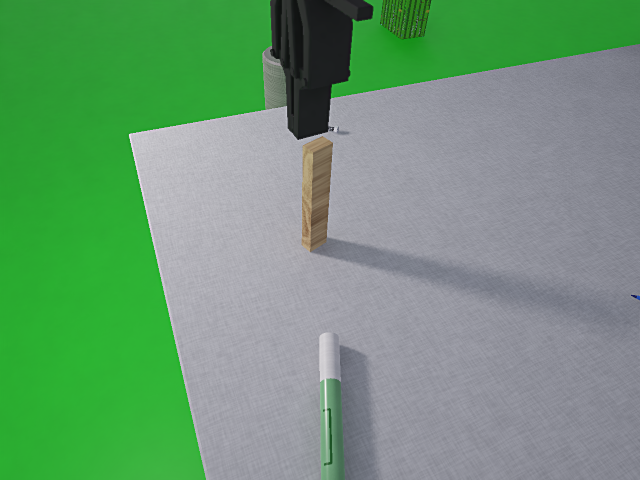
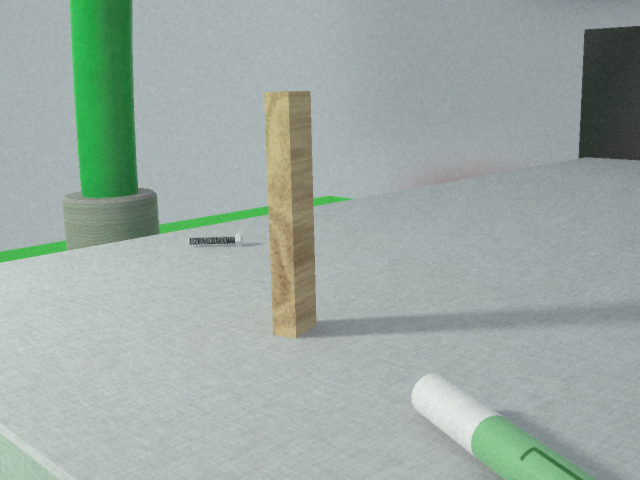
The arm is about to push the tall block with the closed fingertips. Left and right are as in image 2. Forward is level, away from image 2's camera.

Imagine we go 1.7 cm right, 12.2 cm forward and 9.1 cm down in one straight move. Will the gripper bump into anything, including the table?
Yes.
